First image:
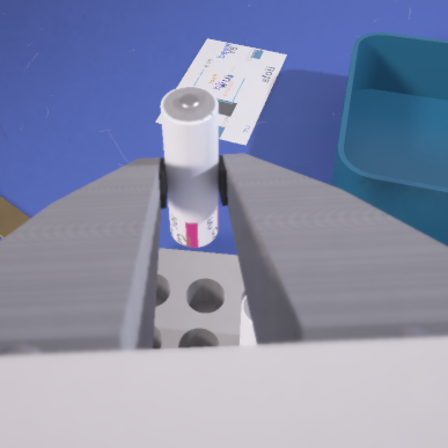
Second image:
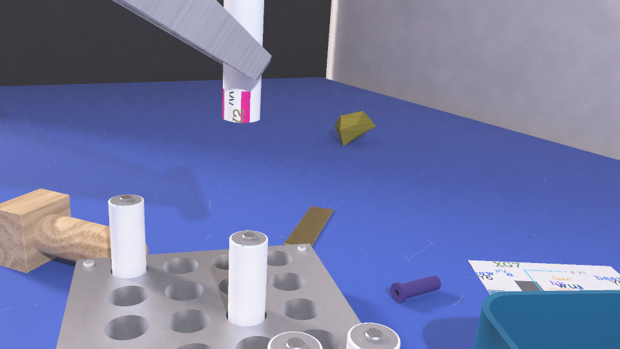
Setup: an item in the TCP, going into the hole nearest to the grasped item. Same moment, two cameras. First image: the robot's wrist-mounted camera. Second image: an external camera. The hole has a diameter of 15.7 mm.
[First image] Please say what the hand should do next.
It's lined up and straight, so push it straight in.
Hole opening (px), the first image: (199, 347)
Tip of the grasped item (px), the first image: (194, 228)
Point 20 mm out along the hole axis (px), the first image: (198, 319)
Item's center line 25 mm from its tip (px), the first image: (192, 171)
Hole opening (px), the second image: (237, 285)
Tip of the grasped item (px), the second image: (241, 119)
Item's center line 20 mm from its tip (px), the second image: (242, 66)
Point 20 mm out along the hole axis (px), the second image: (238, 243)
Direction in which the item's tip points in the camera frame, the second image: [-0.06, 0.95, 0.32]
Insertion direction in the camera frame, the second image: [-0.06, 0.95, 0.32]
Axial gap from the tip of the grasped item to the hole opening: 72.5 mm
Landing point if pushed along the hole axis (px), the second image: (237, 285)
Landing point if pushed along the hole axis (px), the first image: (199, 347)
